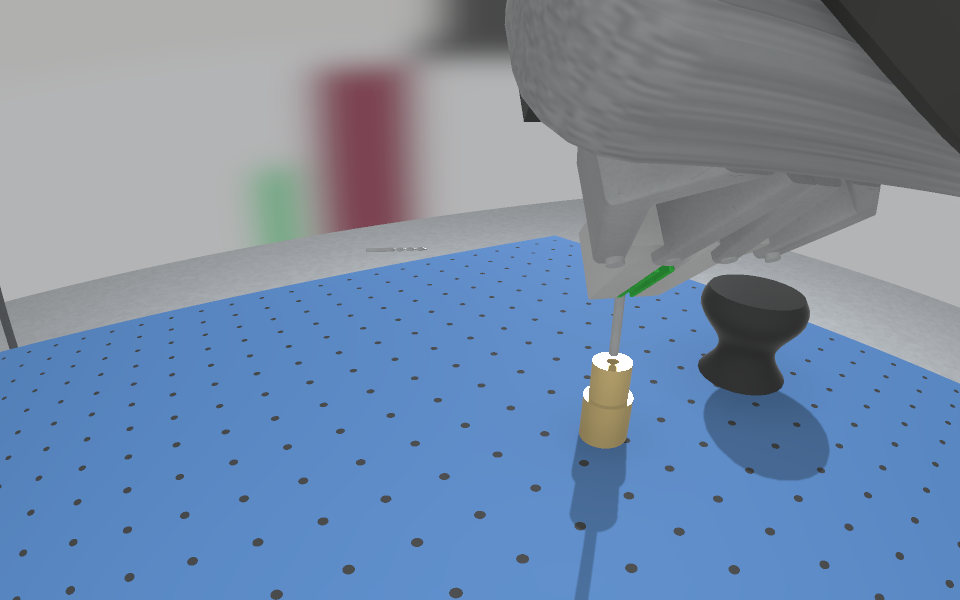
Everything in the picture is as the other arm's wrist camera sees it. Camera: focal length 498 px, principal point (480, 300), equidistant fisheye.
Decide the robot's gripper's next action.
It's lined up and straight, so push it straight in.
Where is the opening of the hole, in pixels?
(612, 361)
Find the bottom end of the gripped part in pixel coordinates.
(613, 354)
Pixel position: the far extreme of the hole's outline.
(613, 358)
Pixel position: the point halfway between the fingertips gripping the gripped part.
(619, 263)
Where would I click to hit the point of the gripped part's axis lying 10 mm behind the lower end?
(616, 329)
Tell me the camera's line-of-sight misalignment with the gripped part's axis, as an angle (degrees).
63.2°
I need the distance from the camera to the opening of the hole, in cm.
17.9 cm
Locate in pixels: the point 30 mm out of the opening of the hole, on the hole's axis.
(621, 281)
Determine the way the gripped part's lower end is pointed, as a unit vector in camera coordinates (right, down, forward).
[0.00, 0.93, 0.36]
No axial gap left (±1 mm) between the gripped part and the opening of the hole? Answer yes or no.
no
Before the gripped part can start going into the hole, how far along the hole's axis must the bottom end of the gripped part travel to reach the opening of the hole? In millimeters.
2.5 mm
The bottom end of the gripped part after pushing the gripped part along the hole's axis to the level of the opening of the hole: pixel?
(612, 361)
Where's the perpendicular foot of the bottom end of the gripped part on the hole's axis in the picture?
(613, 354)
